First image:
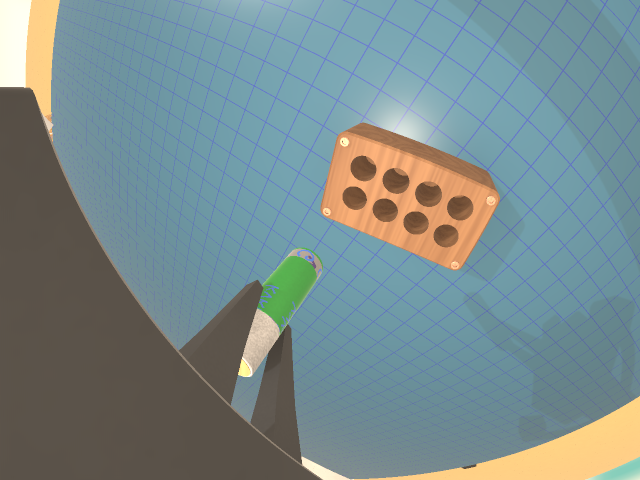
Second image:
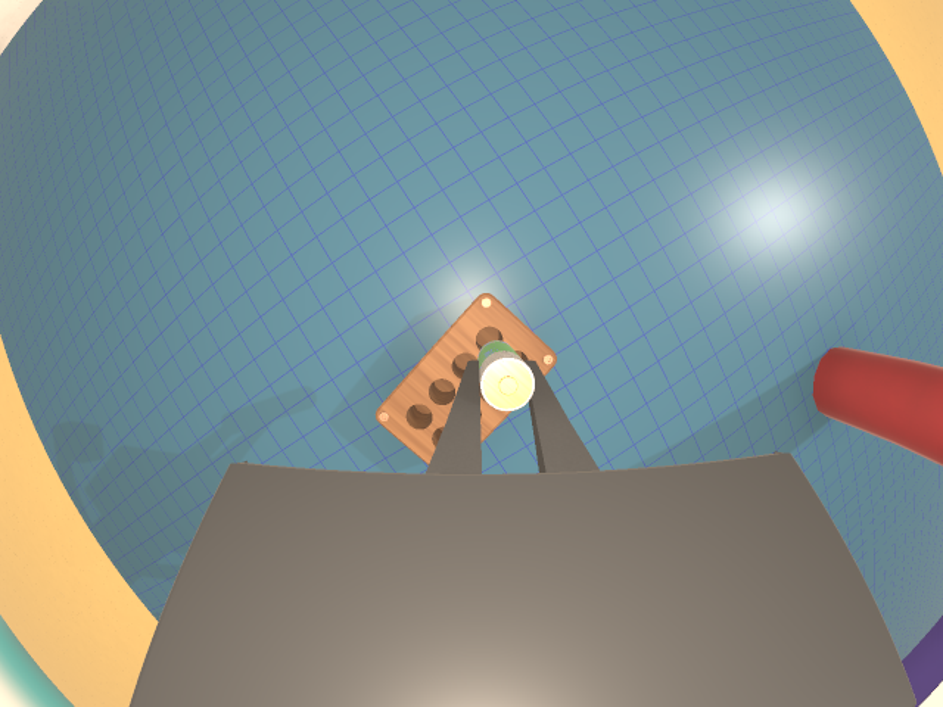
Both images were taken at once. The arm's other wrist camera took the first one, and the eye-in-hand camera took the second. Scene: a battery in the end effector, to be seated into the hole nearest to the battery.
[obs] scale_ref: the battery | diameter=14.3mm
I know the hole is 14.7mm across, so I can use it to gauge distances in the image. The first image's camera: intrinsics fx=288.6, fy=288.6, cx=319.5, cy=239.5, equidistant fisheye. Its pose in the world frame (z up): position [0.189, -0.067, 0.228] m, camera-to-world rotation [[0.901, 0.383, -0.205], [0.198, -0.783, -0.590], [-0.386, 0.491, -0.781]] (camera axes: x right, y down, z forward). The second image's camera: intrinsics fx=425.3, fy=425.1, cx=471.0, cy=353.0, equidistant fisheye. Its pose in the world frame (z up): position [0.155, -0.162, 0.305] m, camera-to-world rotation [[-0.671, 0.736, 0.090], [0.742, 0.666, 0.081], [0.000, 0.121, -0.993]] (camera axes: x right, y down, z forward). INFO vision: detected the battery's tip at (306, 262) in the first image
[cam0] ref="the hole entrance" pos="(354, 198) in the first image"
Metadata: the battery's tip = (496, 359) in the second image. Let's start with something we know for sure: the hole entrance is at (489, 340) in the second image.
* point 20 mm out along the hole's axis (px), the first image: (343, 212)
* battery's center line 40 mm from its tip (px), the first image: (249, 336)
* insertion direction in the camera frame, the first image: [0.39, -0.49, 0.78]
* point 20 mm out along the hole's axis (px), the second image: (491, 344)
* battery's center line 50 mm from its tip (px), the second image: (507, 385)
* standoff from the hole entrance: 6.70 cm
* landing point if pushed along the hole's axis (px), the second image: (489, 342)
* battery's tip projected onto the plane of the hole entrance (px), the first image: (356, 197)
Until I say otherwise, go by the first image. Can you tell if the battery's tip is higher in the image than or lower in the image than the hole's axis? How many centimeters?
higher, 0.05 cm
